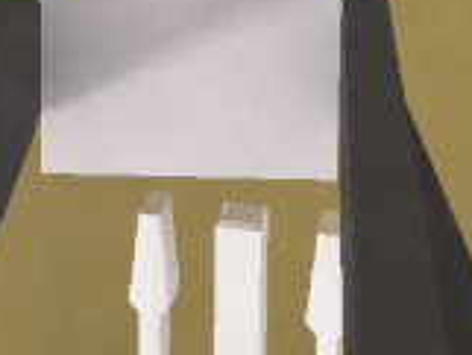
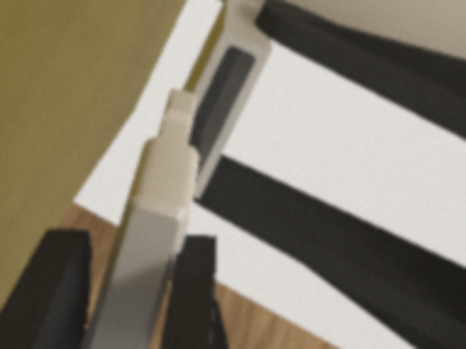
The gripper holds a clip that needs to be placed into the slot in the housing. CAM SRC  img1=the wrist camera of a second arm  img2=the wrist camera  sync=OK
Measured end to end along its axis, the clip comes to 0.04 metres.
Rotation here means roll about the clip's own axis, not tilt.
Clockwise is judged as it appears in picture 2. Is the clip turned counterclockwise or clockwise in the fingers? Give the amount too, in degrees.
clockwise, 15 degrees
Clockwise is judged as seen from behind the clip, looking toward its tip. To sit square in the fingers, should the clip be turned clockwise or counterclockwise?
counterclockwise
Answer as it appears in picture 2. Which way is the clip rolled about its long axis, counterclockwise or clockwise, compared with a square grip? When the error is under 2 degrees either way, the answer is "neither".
clockwise
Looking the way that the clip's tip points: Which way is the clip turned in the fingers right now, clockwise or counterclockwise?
clockwise
